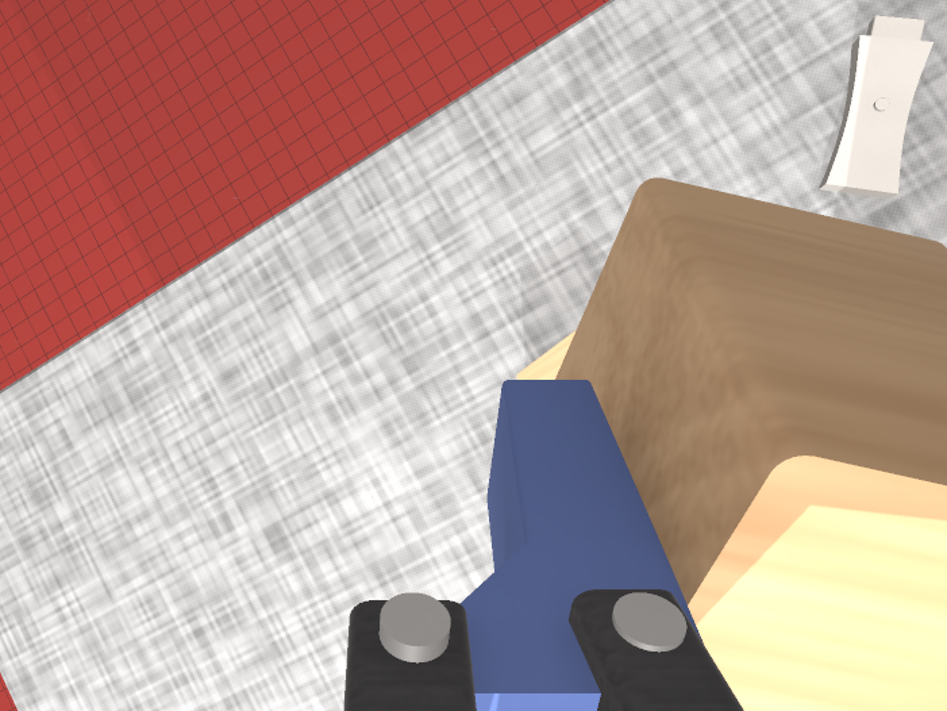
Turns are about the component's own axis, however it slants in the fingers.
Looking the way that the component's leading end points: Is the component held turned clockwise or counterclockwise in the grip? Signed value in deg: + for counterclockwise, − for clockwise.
-12

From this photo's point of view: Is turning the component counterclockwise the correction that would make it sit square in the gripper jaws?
Yes

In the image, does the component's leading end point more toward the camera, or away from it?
Away
